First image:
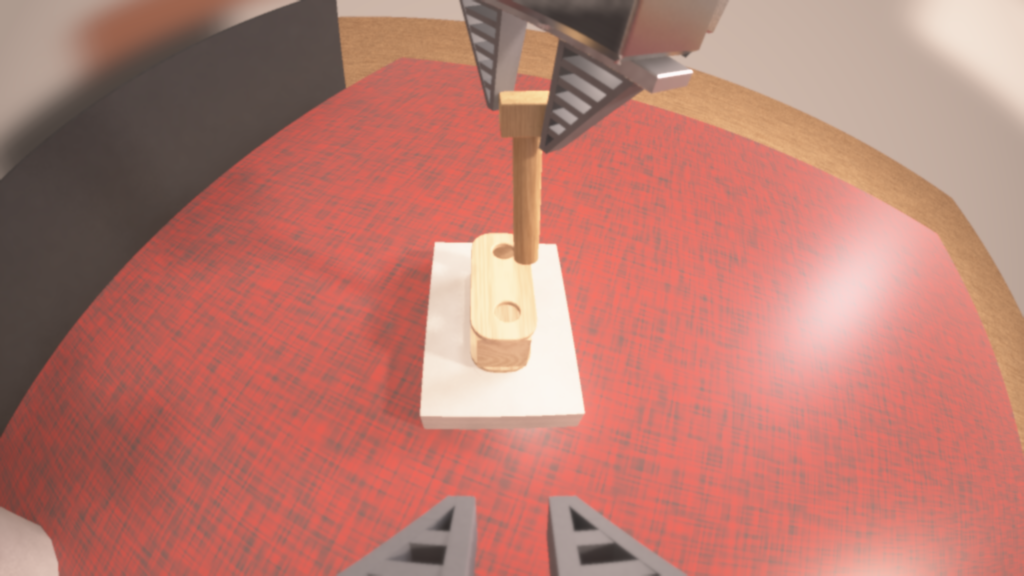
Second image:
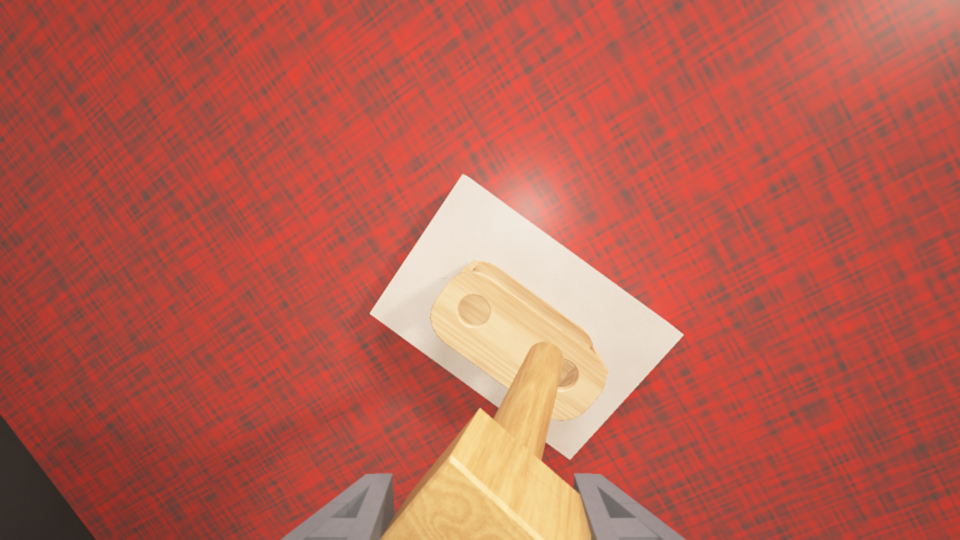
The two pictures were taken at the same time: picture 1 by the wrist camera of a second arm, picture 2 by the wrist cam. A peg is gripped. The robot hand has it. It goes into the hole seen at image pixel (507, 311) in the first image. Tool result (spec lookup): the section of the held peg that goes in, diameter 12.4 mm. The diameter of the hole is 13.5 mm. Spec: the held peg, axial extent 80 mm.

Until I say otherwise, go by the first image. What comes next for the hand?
Tilt the peg's tail end 6 deg to the right and 8 deg toward the viewer, pivoting on its leading end. Shift the peg 6.1 mm to the left and 17.1 mm toward the viewer. Then guide it straight in.
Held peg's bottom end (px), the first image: (525, 257)
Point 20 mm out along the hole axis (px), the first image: (509, 285)
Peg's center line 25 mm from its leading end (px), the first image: (526, 213)
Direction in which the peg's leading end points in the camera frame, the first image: [0.01, 0.77, 0.64]
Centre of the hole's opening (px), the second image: (561, 375)
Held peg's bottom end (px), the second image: (545, 359)
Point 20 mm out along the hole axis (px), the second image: (566, 400)
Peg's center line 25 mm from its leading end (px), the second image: (533, 390)
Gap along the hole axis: 22.9 mm
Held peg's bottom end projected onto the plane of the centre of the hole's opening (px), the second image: (542, 336)
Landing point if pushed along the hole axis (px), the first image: (521, 287)
